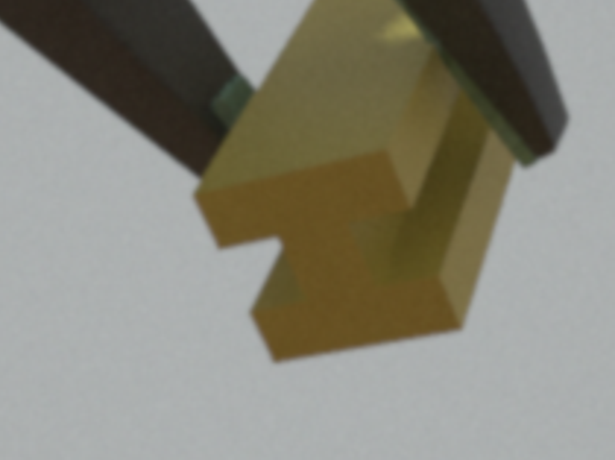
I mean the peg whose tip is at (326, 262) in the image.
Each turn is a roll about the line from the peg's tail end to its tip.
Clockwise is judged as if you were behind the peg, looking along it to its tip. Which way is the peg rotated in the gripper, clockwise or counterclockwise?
counterclockwise
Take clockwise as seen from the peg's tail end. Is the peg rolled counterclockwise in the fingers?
yes
